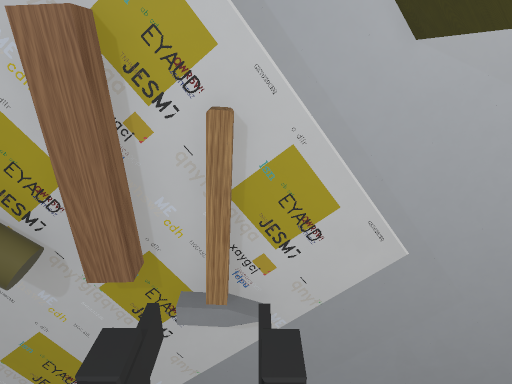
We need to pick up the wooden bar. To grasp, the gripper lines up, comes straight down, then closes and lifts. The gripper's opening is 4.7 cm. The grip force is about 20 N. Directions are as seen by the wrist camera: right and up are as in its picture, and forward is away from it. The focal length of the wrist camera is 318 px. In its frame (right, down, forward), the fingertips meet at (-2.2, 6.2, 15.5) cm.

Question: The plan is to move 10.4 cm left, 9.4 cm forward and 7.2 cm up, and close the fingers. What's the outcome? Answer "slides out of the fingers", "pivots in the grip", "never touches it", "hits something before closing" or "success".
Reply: success

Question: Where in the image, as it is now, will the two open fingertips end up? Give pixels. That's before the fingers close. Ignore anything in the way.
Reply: (65, 178) and (125, 178)

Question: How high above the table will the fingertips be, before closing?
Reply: 1.2 cm
